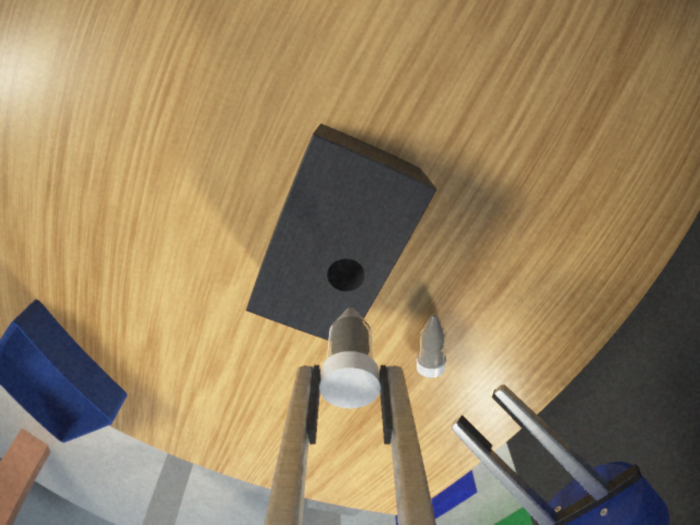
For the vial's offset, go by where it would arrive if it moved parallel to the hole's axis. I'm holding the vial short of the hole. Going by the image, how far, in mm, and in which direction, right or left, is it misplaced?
2.3 mm, right
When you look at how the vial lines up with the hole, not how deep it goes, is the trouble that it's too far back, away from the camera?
Yes
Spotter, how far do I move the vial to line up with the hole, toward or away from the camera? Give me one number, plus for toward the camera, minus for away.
+7.1 mm
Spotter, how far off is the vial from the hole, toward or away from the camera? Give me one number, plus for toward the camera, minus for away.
-7.1 mm
